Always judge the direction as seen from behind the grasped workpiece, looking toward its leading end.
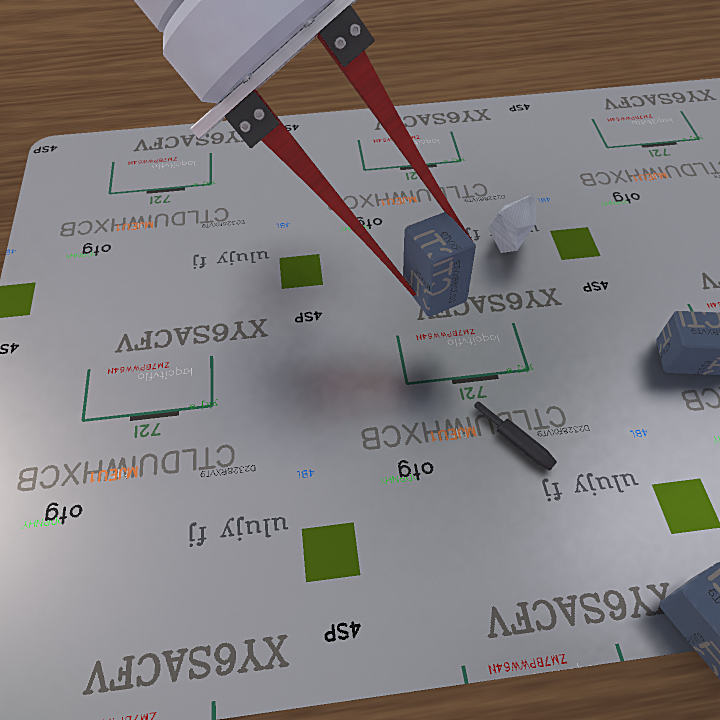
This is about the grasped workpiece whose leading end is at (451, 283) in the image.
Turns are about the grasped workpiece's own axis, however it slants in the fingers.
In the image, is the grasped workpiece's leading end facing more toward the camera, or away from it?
toward
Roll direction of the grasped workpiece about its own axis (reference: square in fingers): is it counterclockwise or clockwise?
counterclockwise
